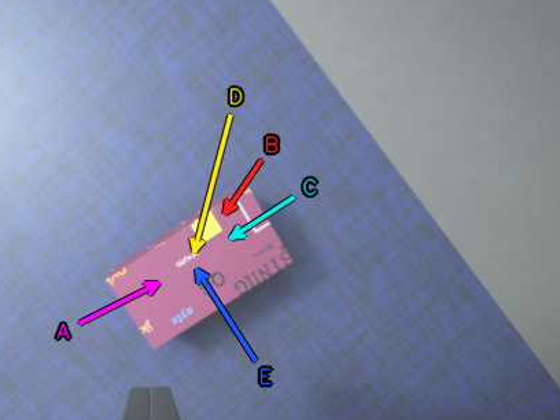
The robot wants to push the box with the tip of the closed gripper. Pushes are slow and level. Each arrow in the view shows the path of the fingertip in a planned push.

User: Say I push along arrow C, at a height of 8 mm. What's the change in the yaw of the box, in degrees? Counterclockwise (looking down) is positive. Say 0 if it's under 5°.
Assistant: 0
